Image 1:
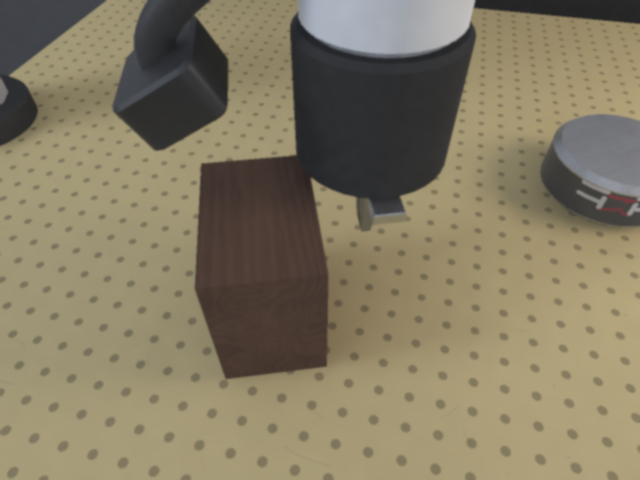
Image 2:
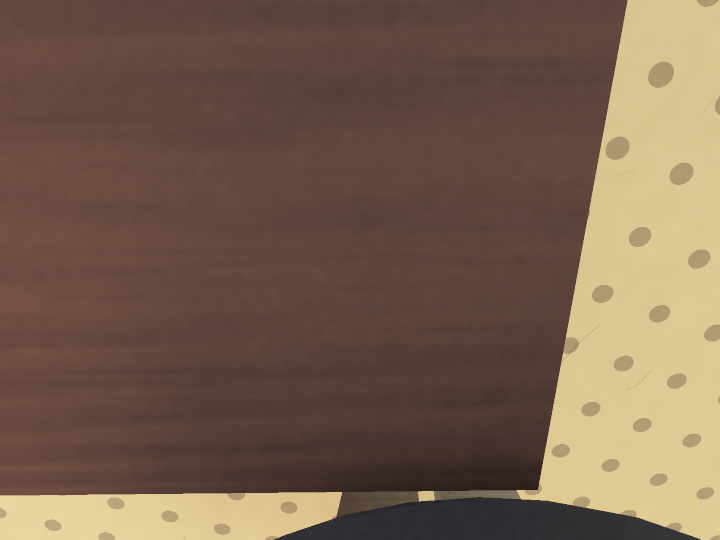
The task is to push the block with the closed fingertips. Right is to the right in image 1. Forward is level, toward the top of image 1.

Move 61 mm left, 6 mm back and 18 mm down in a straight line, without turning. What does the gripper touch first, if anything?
The block
